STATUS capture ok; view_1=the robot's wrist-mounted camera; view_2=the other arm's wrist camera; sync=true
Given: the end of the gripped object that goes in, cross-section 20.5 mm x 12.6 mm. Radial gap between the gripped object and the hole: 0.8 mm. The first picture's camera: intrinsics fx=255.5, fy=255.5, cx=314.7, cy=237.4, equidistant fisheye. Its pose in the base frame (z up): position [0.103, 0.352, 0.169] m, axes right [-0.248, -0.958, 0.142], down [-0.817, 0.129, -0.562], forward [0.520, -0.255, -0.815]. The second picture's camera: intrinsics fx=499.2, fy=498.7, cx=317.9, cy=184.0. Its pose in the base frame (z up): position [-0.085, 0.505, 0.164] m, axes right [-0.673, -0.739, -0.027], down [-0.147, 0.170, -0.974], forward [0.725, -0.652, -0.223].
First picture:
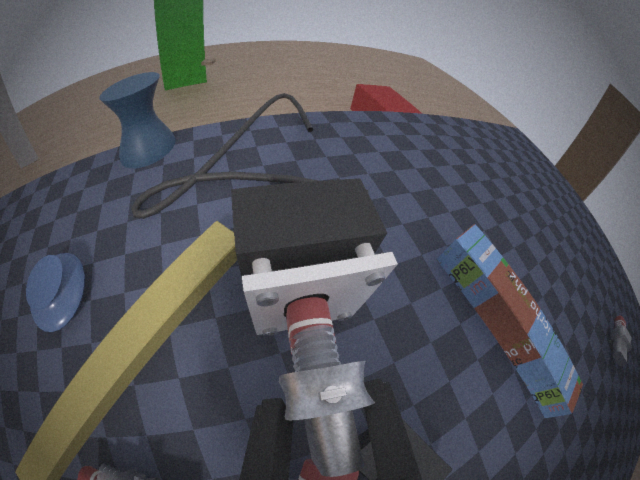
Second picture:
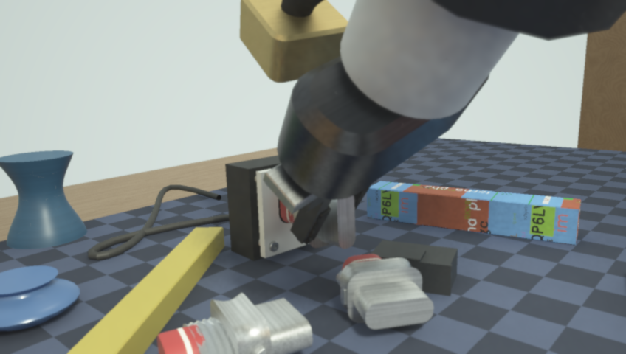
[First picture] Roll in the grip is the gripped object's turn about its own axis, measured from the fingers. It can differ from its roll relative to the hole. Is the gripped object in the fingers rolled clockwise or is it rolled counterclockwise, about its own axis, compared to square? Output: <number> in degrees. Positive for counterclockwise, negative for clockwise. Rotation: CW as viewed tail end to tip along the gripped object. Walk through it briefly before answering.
Across its tip, its midline runs from [287, 311] to [323, 307]
Square in the fingers, that would run from [287, 313] to [323, 305]
So it's rolled about 19° clockwise
Answer: -19
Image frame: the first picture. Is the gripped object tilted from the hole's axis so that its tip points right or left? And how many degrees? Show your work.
Tip at [305, 309]
30 mm back along its center line: [322, 402]
If it were straight, that would be at [330, 400]
The difference has a component of 7.8 px left
At about 3.47 px/mm, that's 7.8 / 3.47 = 2.2 mm
Its tail end leans asin(2.2 / 30) = 4° that way, so its tip points right
Answer: right, 4 degrees
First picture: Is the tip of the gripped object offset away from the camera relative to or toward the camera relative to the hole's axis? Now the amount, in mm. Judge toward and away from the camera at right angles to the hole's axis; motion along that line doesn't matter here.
0.0 mm
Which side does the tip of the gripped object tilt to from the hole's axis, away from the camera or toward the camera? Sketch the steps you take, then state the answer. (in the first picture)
If it were straight, the gripped object would be seen about 74° from end-on
It's seen about 71° from end-on
Its tail end leans 74 - 71 = 3° toward the camera, so its tip points away from the camera
Answer: away
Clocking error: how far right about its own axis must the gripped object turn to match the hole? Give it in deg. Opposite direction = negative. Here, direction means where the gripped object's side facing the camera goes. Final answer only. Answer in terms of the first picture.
0
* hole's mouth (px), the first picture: [305, 307]
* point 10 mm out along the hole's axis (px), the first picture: [313, 336]
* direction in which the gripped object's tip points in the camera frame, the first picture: [-0.17, -0.80, 0.57]
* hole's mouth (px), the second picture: [288, 204]
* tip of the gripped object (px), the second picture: [289, 204]
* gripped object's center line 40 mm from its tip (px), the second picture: [334, 217]
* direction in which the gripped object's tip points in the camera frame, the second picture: [-0.61, -0.12, 0.78]
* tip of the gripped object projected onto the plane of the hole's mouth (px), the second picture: [288, 204]
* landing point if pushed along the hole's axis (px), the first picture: [305, 307]
